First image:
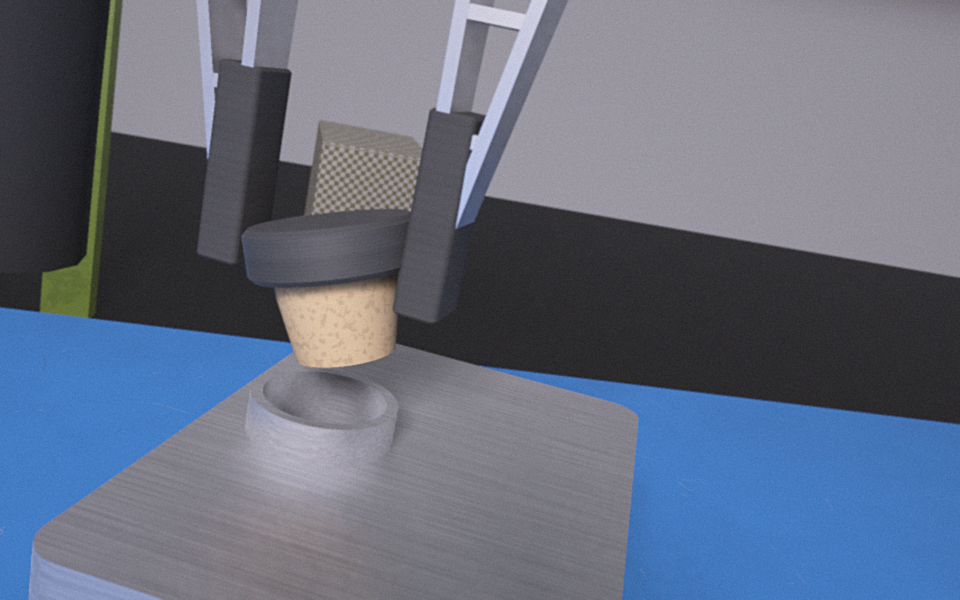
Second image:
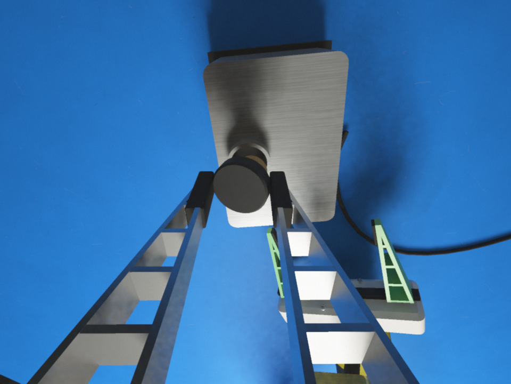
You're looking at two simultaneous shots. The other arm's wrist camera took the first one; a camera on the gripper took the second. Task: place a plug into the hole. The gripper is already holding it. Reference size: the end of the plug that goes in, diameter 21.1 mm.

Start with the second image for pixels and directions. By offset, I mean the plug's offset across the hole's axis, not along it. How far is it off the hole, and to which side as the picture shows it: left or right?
2 mm to the right
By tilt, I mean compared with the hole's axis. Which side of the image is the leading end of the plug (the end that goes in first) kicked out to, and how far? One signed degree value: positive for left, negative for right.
-17°
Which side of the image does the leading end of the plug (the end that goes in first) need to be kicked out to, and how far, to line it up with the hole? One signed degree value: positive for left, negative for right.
17°
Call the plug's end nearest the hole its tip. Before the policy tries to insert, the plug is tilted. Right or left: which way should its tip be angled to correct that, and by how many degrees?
Left, 17 degrees
